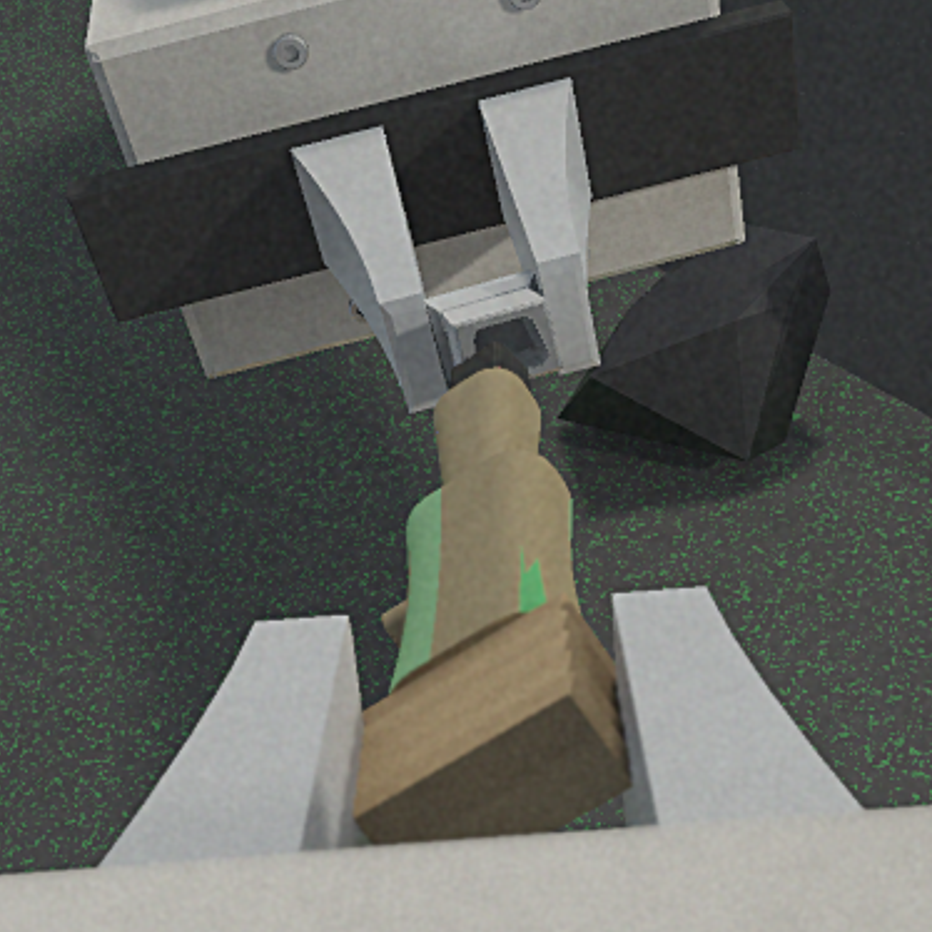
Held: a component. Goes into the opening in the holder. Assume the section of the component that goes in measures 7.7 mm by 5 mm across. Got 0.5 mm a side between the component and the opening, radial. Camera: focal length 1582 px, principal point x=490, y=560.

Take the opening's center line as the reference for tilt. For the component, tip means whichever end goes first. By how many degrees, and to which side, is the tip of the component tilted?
5.4° to the right
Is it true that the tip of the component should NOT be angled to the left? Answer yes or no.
no
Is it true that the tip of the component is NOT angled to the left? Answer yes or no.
yes
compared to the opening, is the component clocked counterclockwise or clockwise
counterclockwise
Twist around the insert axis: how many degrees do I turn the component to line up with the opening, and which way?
18.5°, clockwise
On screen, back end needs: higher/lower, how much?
Higher, 8.7°
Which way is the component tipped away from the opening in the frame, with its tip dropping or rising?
rising
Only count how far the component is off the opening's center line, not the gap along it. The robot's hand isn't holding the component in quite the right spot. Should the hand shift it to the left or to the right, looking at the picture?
It should shift it to the right.
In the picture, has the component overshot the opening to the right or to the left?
It has overshot to the left.
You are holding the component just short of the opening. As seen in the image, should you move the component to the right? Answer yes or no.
Yes
